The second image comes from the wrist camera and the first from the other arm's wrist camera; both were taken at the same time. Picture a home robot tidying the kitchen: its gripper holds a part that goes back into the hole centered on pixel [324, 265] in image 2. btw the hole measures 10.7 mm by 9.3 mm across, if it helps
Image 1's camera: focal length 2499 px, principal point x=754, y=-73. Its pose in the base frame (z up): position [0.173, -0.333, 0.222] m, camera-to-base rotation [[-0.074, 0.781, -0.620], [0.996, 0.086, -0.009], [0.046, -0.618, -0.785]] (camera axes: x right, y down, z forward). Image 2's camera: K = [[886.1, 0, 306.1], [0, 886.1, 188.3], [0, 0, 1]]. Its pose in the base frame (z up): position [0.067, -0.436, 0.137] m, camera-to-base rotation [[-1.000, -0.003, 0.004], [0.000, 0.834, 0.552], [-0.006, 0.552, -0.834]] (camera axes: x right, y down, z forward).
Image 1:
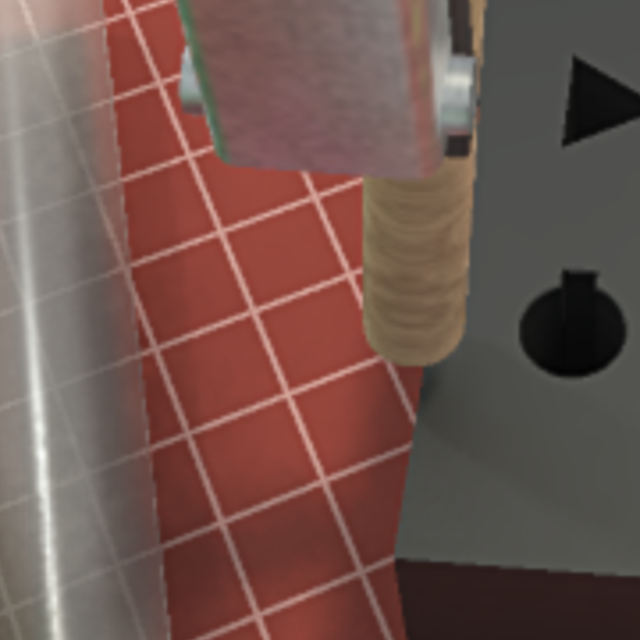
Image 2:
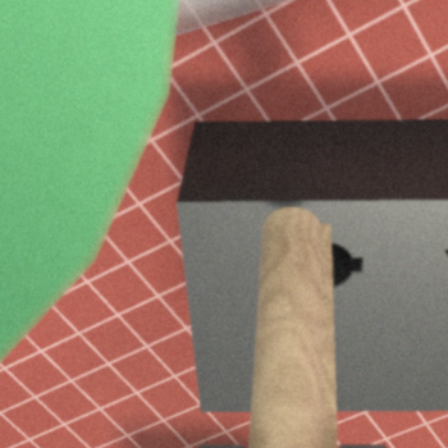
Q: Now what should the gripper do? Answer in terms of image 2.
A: Swing the part's rear end 4 degrees towards the camera, pivoting on its tip. Move the part 5.0 mm right and 12.9 mm away from the camera. Then guide it straight in.
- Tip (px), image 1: x=414, y=321
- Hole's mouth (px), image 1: x=573, y=329
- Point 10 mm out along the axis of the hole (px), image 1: x=571, y=272
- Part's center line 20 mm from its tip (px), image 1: x=418, y=197
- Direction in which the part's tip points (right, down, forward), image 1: [-0.12, 0.61, 0.78]
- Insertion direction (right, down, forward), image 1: [-0.05, 0.62, 0.78]
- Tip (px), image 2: x=291, y=230
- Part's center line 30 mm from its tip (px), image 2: x=288, y=394
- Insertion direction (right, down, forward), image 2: [0.01, -0.55, 0.83]
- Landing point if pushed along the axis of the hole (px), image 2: x=292, y=199
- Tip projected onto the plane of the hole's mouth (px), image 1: x=419, y=366

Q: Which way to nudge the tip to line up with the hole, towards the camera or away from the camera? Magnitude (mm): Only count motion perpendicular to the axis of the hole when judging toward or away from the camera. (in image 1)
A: Away, 2.3 mm

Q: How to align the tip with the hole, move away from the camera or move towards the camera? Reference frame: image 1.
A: Away
